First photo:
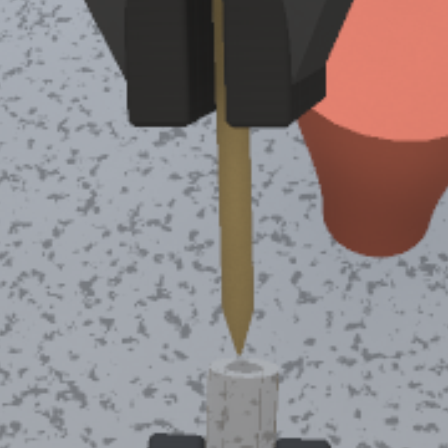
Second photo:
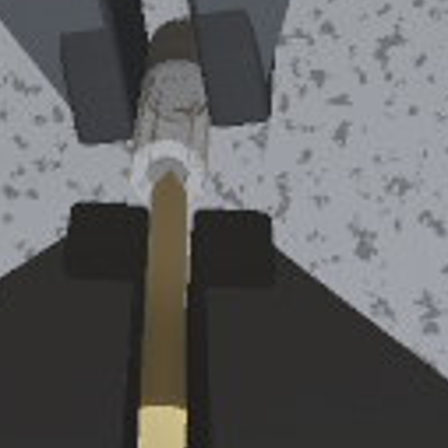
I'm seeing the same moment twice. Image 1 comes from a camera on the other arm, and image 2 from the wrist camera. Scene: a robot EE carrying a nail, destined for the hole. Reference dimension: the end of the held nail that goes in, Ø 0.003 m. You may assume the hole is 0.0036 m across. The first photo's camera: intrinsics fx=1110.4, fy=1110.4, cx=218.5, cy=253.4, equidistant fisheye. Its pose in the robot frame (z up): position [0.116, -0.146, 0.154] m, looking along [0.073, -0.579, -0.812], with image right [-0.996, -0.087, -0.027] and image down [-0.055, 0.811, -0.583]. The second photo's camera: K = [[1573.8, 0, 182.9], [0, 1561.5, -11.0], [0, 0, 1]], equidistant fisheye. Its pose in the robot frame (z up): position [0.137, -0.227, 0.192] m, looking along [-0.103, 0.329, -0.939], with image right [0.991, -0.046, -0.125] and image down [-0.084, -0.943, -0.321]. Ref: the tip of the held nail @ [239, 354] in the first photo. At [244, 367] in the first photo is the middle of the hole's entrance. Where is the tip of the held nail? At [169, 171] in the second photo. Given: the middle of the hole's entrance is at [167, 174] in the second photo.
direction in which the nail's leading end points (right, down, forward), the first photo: [0.03, 0.96, 0.26]
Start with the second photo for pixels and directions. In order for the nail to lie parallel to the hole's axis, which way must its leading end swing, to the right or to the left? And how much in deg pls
right, 2°
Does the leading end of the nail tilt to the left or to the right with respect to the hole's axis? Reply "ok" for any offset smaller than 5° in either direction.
ok
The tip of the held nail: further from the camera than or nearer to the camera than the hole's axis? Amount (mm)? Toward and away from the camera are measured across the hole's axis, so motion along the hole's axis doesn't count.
nearer, 1.3 mm
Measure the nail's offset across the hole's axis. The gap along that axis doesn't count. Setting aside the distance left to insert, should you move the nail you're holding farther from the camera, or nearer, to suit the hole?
Farther
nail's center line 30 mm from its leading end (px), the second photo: [163, 368]
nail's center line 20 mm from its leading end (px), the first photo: [233, 143]
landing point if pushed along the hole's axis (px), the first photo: [238, 370]
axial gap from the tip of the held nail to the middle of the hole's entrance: 1.6 mm
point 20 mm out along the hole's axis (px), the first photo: [253, 157]
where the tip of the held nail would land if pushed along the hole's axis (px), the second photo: [170, 161]
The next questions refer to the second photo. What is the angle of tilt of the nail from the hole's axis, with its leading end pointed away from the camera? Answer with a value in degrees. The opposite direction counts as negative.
6
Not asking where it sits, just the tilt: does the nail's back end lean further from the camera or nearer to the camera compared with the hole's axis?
nearer
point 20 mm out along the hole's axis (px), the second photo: [149, 313]
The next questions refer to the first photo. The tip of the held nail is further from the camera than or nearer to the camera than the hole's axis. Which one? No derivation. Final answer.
nearer
